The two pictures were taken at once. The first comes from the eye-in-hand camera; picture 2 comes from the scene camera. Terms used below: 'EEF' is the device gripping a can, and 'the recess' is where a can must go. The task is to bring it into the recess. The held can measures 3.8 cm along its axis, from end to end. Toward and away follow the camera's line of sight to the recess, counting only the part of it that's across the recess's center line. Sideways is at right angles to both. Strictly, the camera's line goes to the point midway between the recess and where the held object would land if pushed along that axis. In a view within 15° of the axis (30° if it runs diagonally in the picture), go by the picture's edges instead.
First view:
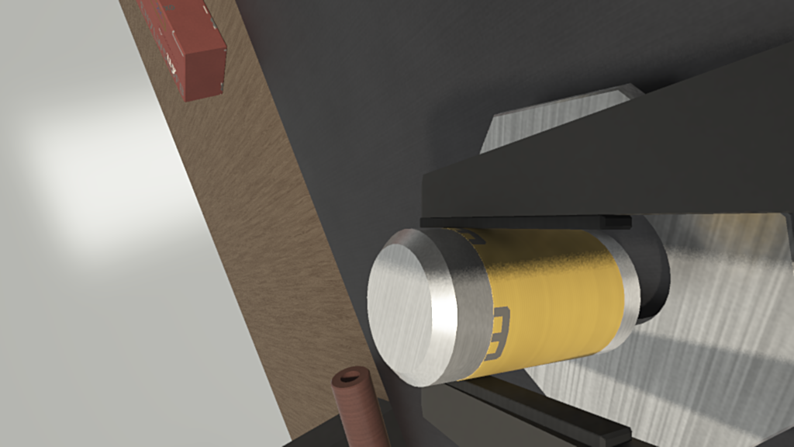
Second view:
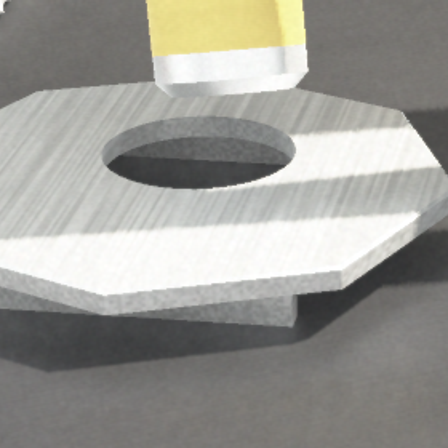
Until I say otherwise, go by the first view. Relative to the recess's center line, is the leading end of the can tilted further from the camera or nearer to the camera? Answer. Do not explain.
further

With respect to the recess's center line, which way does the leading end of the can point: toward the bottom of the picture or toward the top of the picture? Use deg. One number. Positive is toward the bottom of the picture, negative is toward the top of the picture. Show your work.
Leading end at [592, 289]
30 mm back along its center line: [446, 303]
If it were straight, that would be at [455, 371]
The difference has a component of 63.1 px toward the top of the picture
At about 7.33 px/mm, that's 63.1 / 7.33 = 8.6 mm
Its rear end leans asin(8.6 / 30) = 17° that way, so its leading end points toward the bottom of the picture
So: +17

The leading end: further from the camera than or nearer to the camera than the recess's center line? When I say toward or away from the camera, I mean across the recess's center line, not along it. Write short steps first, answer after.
The first view: leading end at [592, 289], recess at [599, 258]
The second view: leading end at [233, 92], recess at [199, 151]
Let g be the gap along the axis, d the offset away from the first view's camera, and s the offset downward in the first view
s ≈ 3.9 mm
In the first view it looks 3.8 mm out along the axis: 0.7 g + 0.71 d - 0.02 s = 3.8
In the second view it looks 7.8 mm out along the axis: 0.93 g - 0.23 d - 0.29 s = 7.8
Solving: g = 8.8 mm, d = -3.2 mm
So: nearer

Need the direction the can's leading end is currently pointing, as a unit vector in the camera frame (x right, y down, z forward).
[0.86, 0.00, 0.51]

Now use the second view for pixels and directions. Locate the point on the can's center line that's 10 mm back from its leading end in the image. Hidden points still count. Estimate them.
[226, 18]

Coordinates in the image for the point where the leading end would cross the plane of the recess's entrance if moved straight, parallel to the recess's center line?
[235, 152]

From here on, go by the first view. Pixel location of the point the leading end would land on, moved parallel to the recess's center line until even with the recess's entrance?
[624, 269]

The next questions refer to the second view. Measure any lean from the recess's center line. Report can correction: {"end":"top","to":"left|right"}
{"end":"top","to":"right"}

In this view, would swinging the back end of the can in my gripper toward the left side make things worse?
Yes
